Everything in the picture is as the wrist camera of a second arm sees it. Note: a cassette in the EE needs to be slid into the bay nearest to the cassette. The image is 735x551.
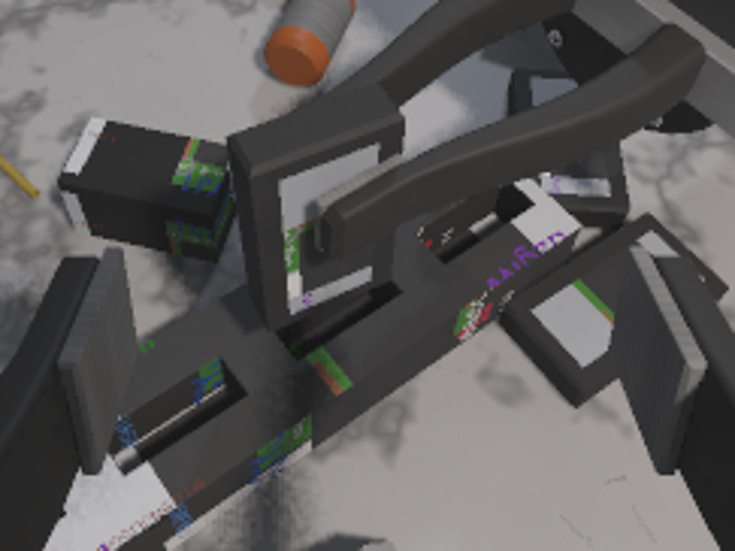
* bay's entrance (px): (336, 308)
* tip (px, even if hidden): (320, 290)
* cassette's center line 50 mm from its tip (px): (317, 149)
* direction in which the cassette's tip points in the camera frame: [-0.01, 0.59, 0.81]
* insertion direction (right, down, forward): [-0.03, 0.57, 0.82]
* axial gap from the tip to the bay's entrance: 16 mm
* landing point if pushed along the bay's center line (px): (320, 323)
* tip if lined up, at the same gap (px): (338, 275)
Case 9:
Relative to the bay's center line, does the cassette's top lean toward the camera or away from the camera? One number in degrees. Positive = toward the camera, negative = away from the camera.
-1.5
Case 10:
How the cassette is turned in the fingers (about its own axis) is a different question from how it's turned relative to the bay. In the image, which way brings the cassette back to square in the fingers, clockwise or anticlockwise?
anticlockwise
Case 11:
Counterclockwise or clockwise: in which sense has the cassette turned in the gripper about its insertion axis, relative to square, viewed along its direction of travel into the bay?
Clockwise
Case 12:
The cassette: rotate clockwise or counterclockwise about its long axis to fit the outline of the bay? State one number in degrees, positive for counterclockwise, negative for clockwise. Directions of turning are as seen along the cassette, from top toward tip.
10.1
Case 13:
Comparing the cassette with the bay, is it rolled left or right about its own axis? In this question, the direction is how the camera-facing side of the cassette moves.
left
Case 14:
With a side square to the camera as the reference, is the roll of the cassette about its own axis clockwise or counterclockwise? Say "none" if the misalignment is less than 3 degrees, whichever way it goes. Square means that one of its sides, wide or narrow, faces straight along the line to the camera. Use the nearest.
counterclockwise
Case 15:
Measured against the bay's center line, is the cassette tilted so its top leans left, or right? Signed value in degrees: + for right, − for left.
-1.3
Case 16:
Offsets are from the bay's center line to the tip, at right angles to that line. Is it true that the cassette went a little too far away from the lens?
No
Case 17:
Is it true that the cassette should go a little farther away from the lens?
Yes
